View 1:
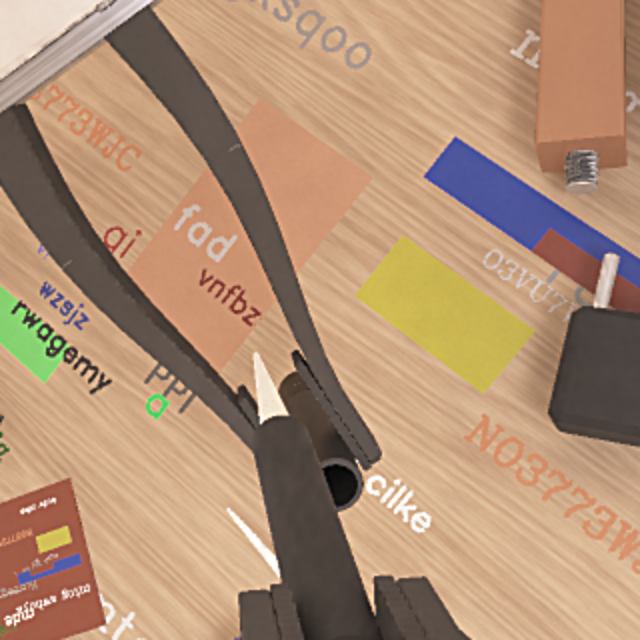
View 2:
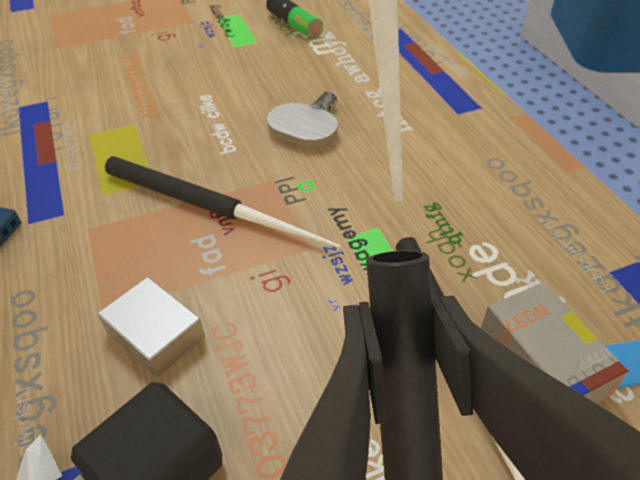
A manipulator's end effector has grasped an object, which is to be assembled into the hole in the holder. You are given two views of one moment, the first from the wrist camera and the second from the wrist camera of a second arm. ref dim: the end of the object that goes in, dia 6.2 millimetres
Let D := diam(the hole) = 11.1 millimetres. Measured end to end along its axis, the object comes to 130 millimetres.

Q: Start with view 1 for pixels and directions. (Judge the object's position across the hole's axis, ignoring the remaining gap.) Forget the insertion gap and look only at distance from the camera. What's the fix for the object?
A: Move it away from the camera.
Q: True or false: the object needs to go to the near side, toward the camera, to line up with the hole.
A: False
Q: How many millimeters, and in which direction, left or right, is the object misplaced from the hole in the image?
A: 7.9 mm, left
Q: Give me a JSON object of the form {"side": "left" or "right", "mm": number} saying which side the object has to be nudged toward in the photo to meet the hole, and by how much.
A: {"side": "right", "mm": 7.9}
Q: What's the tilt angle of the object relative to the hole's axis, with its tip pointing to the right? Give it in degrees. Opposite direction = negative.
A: -0.4
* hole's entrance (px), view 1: (334, 486)
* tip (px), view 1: (255, 354)
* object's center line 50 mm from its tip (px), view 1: (278, 433)
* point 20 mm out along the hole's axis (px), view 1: (346, 519)
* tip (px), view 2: (398, 200)
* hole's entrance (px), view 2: (397, 256)
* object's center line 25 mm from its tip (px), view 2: (384, 18)
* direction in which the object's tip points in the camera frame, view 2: [0.10, 0.98, 0.19]
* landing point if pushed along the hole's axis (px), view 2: (407, 318)
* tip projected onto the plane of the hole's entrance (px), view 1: (250, 333)
